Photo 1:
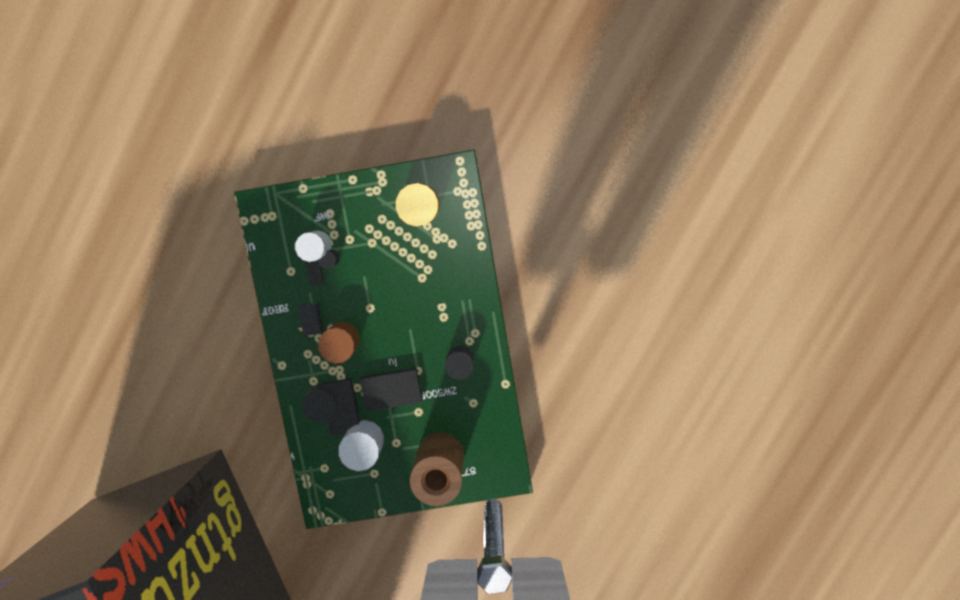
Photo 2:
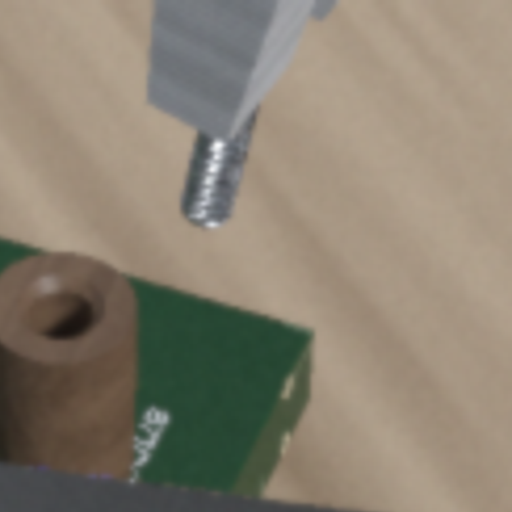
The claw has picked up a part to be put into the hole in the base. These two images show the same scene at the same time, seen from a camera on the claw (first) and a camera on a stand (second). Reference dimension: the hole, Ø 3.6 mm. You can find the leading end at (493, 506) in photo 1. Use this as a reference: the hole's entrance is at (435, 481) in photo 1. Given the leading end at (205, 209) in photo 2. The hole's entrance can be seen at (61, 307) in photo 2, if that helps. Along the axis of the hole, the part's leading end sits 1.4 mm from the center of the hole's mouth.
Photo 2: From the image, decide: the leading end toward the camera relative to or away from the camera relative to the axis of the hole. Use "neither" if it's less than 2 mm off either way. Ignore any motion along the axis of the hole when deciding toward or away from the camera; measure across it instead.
away
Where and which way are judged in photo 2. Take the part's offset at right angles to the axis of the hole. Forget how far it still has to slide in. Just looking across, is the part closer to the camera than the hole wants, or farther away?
farther away
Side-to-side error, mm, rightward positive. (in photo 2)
8 mm
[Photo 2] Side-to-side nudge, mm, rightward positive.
-8 mm
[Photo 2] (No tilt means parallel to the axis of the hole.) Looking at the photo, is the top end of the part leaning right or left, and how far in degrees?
Right, 8°
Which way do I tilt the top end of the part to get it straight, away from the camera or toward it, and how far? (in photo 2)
Away from the camera, 4 degrees
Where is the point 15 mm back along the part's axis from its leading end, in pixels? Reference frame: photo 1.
(494, 564)
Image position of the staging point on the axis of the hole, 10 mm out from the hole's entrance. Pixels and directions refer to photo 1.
(431, 506)
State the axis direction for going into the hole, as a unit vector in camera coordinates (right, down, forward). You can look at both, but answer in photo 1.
[0.01, -0.14, 0.99]
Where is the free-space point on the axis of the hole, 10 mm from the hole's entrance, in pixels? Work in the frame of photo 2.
(61, 176)
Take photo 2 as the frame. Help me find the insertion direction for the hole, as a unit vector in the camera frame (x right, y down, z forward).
[0.02, 0.54, 0.84]
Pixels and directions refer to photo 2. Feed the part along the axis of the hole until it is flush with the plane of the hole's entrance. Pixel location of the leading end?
(205, 227)
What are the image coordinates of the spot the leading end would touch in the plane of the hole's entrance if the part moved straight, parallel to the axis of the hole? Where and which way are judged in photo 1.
(493, 503)
